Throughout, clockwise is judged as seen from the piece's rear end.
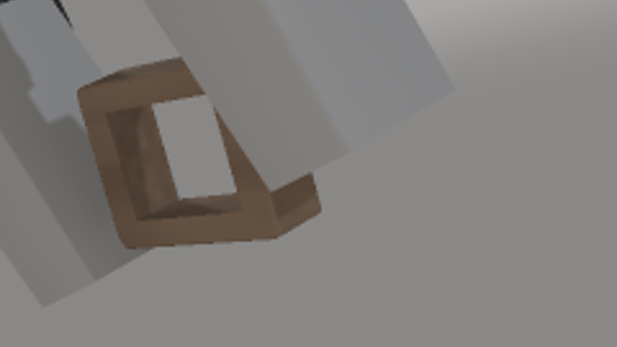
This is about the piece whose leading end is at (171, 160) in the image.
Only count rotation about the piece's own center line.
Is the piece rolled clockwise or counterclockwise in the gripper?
counterclockwise
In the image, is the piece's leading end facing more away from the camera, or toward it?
toward
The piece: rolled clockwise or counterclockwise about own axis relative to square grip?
counterclockwise
